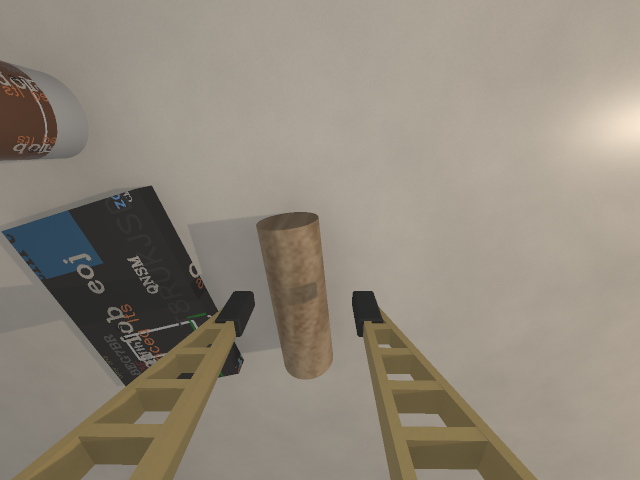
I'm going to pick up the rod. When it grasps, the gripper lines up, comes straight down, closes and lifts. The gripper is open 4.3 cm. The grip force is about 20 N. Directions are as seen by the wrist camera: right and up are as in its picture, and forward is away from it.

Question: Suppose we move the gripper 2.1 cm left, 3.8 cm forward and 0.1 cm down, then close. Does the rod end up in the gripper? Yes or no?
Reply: No
